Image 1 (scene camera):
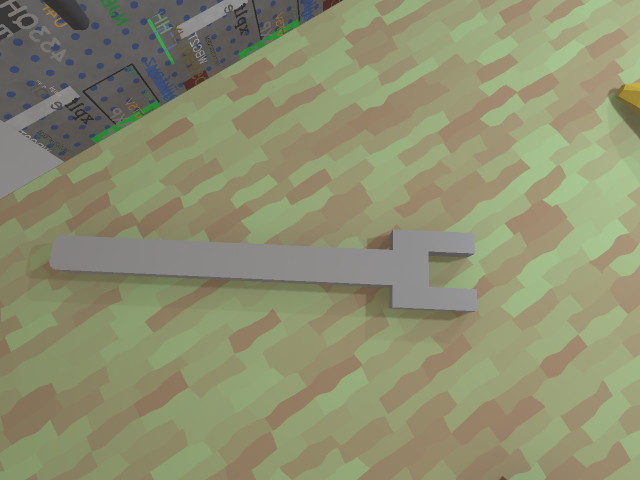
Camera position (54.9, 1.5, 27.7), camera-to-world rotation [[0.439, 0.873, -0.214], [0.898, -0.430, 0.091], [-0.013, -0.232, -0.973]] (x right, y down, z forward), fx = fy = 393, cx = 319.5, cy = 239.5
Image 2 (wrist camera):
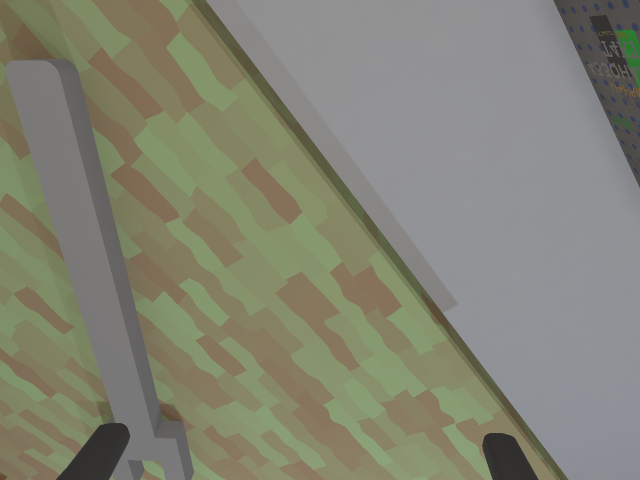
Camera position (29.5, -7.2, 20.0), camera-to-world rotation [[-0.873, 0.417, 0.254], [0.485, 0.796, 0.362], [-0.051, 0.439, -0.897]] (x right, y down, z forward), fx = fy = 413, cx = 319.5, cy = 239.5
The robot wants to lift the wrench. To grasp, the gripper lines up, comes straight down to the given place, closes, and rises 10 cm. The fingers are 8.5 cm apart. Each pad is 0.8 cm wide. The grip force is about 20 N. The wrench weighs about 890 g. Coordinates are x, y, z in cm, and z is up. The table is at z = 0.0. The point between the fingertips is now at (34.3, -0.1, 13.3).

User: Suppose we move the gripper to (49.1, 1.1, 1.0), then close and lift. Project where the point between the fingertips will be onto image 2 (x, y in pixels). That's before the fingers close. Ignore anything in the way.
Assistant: (120, 346)

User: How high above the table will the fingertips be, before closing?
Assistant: 1.0 cm

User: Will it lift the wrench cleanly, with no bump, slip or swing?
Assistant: Yes
